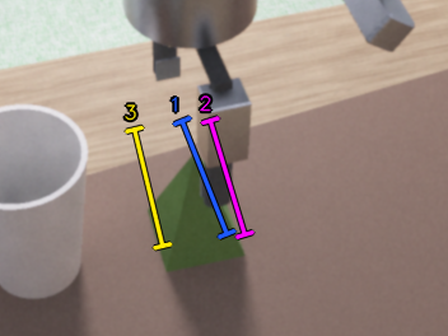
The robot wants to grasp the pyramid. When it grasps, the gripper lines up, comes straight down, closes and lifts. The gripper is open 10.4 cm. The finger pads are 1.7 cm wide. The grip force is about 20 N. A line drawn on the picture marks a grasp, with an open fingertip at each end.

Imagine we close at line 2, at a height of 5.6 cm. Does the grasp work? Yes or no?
No
